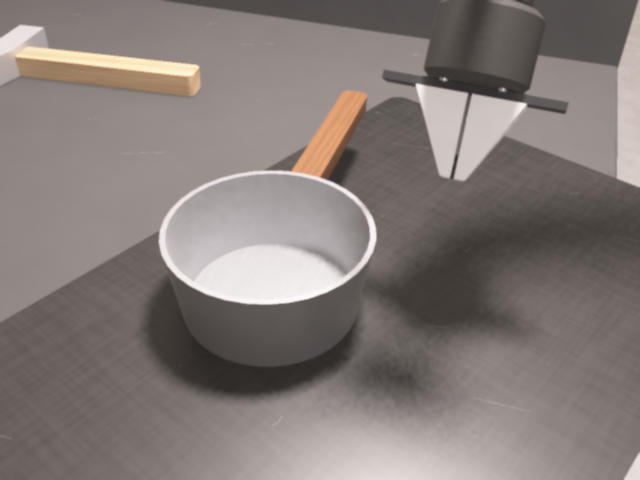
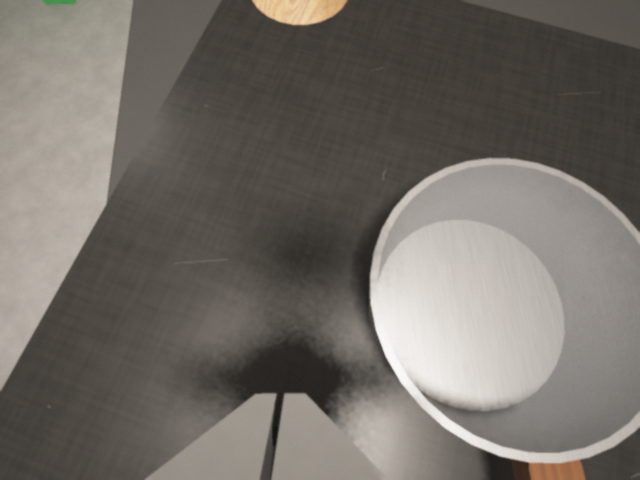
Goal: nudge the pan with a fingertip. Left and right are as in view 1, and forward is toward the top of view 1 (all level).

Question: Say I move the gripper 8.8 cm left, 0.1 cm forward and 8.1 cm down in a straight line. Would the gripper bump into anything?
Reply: Yes.
